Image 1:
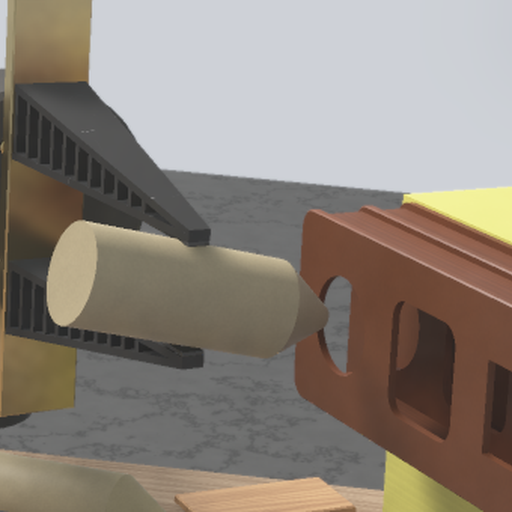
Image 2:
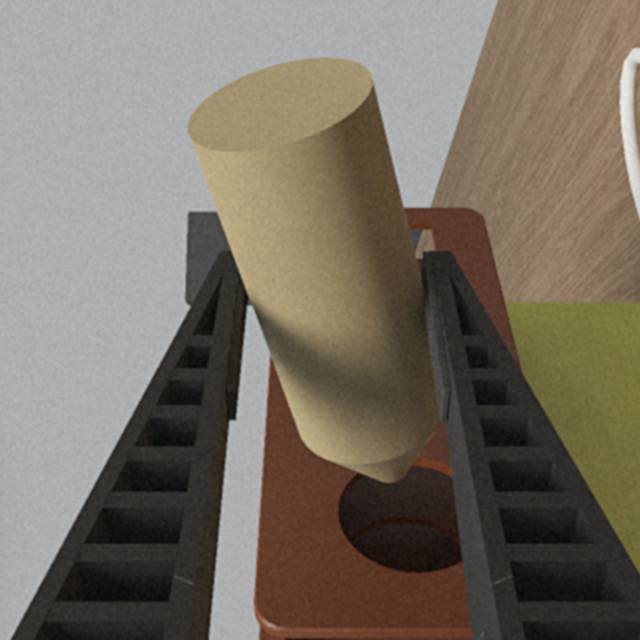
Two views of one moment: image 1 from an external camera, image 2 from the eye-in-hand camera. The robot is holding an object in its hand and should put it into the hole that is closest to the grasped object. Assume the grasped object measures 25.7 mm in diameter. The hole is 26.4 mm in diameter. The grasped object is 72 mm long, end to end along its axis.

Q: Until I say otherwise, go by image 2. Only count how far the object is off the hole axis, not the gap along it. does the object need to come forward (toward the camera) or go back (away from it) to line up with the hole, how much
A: forward, 2.8 mm
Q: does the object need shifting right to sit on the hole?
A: yes
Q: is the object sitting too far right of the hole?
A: no
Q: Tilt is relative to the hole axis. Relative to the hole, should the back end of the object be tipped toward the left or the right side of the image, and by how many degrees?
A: Toward the right side, 14 degrees
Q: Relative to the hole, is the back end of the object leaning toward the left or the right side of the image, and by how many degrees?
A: Toward the left side, 14 degrees
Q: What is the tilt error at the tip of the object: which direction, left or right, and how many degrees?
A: Right, 14°
